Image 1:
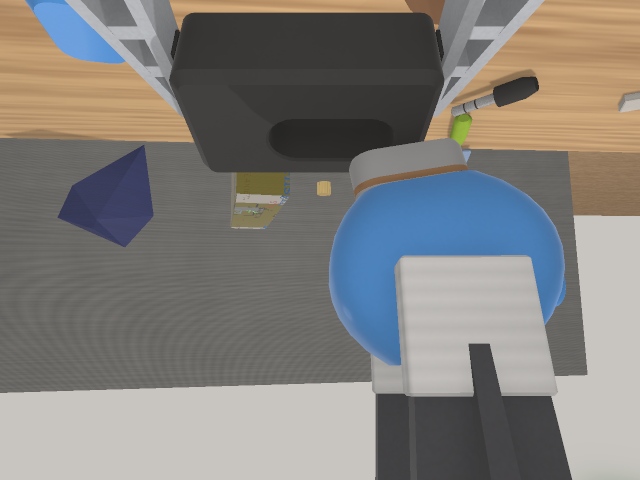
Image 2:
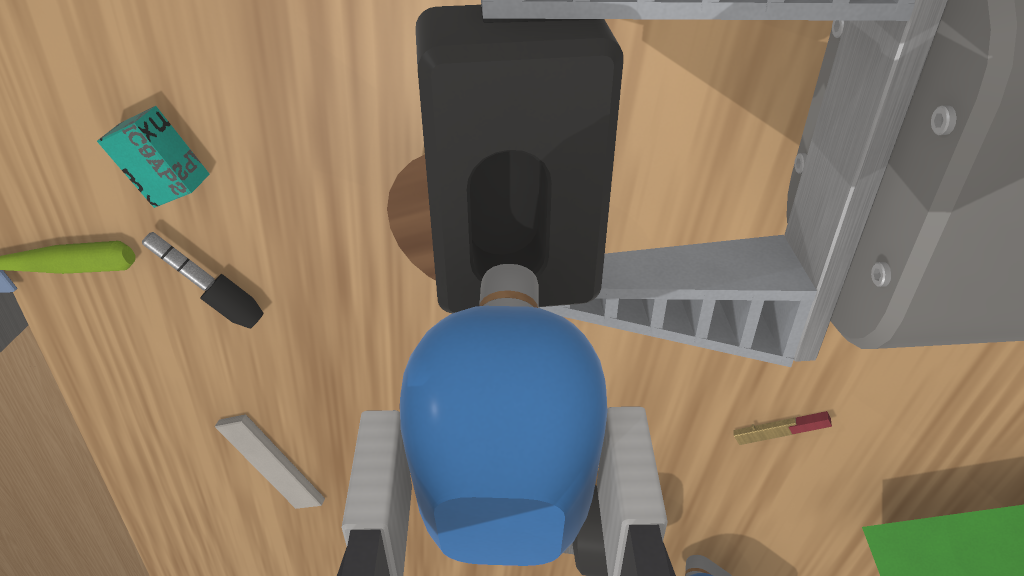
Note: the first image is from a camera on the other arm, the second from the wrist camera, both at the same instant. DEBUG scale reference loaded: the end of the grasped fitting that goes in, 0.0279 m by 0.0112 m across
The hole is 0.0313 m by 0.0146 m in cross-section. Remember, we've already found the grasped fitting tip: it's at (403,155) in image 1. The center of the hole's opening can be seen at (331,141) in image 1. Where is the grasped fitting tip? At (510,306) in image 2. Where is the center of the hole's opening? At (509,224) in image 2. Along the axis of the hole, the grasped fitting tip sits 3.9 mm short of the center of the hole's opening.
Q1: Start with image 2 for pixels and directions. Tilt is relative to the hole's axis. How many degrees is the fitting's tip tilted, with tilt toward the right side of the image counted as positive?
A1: 10°

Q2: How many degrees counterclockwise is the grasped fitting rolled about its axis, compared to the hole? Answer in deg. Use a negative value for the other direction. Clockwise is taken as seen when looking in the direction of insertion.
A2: 0

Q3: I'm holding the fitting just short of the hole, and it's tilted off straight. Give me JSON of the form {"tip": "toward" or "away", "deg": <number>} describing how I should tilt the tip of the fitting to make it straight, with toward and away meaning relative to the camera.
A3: {"tip": "away", "deg": 9}

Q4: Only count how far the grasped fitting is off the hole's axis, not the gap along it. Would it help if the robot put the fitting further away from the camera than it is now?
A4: No

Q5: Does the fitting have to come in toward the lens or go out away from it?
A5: in

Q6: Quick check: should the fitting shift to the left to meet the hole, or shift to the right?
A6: It should shift to the right.

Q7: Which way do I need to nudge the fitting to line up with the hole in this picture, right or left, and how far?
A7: Right, 2.9 mm
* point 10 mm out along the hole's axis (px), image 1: (331,174)
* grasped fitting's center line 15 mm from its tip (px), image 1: (418,211)
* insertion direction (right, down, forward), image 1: [0.00, -0.90, 0.44]
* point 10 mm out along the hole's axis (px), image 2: (515,256)
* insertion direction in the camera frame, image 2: [-0.12, -0.64, 0.76]
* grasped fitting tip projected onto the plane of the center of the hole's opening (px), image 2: (508,294)
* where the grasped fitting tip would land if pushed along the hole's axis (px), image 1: (402,142)
